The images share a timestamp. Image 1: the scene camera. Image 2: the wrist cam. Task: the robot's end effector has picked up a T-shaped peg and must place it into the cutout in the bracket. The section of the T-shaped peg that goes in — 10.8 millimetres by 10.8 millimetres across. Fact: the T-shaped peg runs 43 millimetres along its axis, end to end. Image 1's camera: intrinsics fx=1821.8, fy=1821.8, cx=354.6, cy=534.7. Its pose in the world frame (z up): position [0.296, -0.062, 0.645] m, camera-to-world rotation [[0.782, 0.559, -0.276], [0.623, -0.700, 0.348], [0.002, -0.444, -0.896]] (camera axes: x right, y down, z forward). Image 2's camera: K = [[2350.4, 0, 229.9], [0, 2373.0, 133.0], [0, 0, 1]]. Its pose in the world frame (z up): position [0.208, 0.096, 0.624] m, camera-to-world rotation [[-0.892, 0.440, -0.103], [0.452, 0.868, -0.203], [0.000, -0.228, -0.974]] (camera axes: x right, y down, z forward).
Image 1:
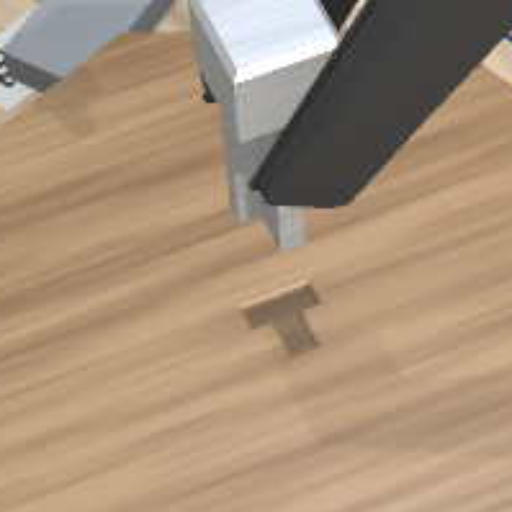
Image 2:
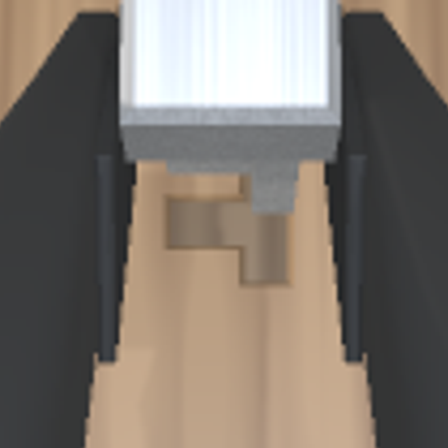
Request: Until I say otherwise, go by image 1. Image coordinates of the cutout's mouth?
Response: (288, 321)
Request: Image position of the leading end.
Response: (277, 220)
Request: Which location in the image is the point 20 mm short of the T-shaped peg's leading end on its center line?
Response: (272, 133)
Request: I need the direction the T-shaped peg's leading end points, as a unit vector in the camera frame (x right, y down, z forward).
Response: [0.00, 0.44, 0.90]
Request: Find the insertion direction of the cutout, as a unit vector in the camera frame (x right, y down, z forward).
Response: [0.00, 0.44, 0.90]
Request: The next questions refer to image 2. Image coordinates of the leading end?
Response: (230, 151)
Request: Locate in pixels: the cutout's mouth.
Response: (229, 222)
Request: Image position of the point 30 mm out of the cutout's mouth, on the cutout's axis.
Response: (229, 154)
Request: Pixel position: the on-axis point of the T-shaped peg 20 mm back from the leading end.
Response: (230, 94)
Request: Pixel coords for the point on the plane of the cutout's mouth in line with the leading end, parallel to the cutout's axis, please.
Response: (230, 214)
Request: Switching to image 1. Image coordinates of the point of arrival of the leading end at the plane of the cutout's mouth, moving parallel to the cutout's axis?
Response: (284, 322)
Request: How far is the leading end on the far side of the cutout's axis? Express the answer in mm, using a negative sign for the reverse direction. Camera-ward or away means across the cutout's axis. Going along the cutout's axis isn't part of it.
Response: -0.2
